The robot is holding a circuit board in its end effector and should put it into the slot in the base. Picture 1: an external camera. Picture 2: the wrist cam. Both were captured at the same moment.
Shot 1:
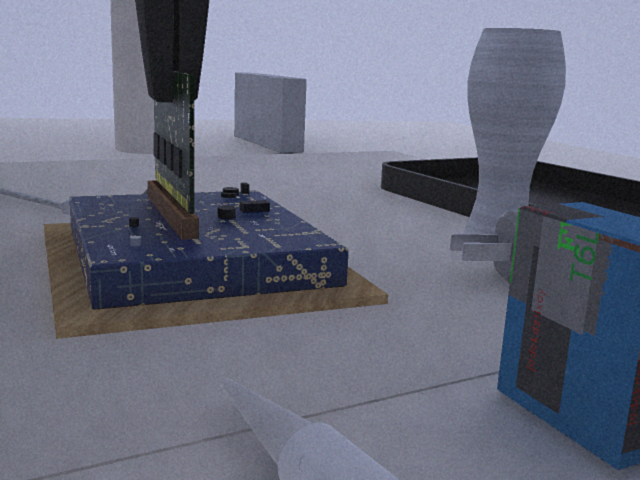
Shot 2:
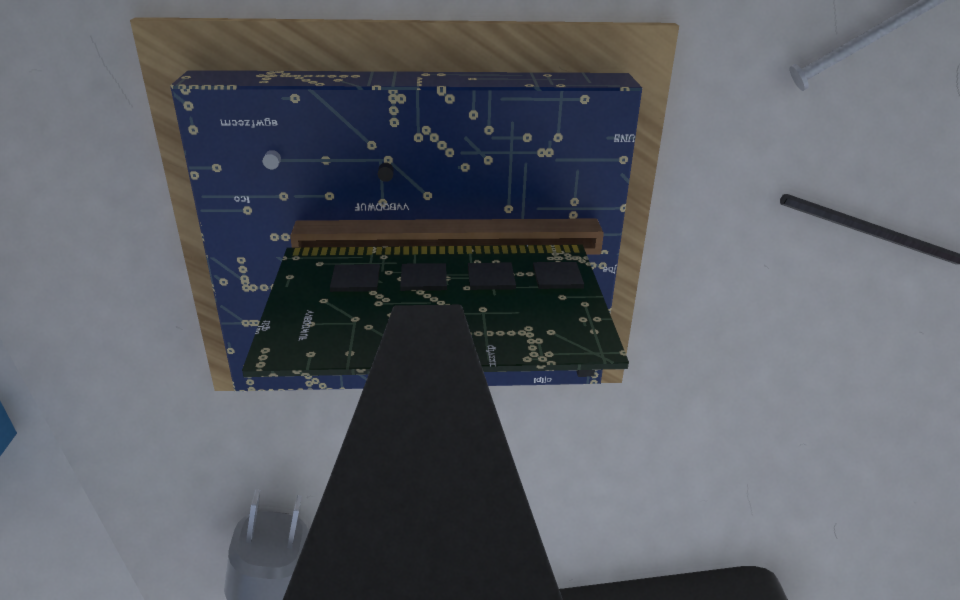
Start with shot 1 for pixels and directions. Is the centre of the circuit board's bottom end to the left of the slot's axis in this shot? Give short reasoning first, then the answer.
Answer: Leading end at (172, 194), slot at (170, 197)
Gap along the axis ≈ 1.5 mm
Pushed straight in, it lands at (172, 198)
Its miss has a component of 2.1 px right
Scale that way ≈ 2.75 px/mm
Offset = 2.1 / 2.75 = 0.8 mm
Answer: No

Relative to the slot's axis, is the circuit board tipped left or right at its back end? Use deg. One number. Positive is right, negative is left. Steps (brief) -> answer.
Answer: Leading end at (172, 194)
30 mm back along its center line: (171, 112)
If it were straight, that would be at (171, 112)
The difference has a component of 0.4 px right
At about 2.85 px/mm, that's 0.4 / 2.85 = 0.1 mm
Its back end leans asin(0.1 / 30) = 0° that way
Answer: 0

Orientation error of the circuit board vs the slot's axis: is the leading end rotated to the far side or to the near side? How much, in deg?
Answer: 0 degrees

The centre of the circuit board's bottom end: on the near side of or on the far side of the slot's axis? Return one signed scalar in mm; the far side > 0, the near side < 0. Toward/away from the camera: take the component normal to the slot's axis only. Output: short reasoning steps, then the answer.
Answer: Shot 1: leading end at (172, 194), slot at (170, 197)
Shot 2: leading end at (436, 248), slot at (449, 244)
Let g be the gap along the axis, d the offset away from shot 1's camera, and s the offset to the right in shot 1
s ≈ 0.8 mm
In shot 1 it looks 1.0 mm out along the axis: 0.98 g + 0.2 d = 1.0
In shot 2 it looks -2.8 mm across the axis (right is positive): 0.98 d - 0.22 s = -2.8
Solving: g = 1.6 mm, d = -2.7 mm
Answer: -2.7
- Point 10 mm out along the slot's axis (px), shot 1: (169, 170)
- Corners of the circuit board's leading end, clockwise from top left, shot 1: (155, 179), (159, 179), (193, 213), (188, 213)
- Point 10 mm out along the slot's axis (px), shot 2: (450, 265)
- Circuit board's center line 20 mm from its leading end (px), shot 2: (437, 295)
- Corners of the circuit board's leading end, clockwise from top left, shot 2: (292, 247), (577, 244), (576, 250), (293, 253)
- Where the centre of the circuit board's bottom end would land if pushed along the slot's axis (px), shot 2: (436, 245)
